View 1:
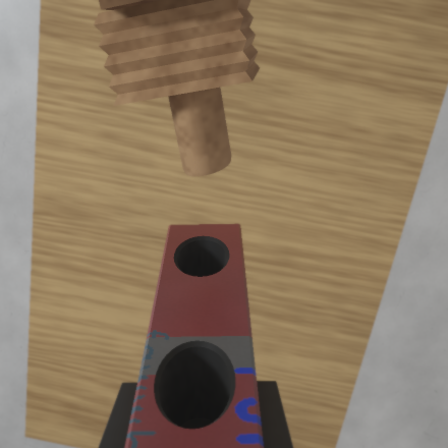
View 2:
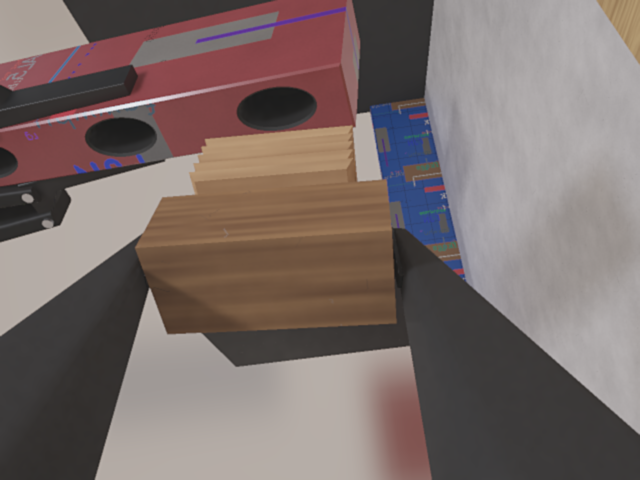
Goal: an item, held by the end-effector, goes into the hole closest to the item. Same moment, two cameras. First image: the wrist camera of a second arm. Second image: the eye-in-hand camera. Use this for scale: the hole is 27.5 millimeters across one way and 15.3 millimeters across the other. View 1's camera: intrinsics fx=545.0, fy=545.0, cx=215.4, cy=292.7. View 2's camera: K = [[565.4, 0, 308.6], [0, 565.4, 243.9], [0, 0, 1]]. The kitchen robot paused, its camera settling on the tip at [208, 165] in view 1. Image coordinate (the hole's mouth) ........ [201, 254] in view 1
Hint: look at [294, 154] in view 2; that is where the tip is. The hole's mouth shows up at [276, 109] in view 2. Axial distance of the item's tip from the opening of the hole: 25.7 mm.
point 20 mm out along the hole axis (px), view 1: [199, 193]
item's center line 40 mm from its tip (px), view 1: [181, 19]
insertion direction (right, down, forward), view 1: [0.02, 0.87, 0.49]
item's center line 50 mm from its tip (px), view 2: [277, 245]
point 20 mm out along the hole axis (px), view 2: [268, 142]
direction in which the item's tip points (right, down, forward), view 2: [0.06, -0.58, 0.81]
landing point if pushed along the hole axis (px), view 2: [301, 111]
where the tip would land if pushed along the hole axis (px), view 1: [209, 243]

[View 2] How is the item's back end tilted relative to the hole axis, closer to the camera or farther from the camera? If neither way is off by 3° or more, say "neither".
closer

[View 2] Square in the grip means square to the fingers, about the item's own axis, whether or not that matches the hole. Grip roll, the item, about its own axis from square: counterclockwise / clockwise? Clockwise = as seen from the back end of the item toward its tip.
counterclockwise

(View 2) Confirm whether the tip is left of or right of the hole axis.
right

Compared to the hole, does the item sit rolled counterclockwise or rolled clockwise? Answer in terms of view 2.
clockwise

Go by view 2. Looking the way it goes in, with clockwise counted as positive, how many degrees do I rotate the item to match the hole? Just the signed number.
-7

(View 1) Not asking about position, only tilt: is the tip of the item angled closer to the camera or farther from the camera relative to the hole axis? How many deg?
closer, 4°

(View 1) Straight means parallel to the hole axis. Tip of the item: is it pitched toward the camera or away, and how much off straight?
Toward, 4°
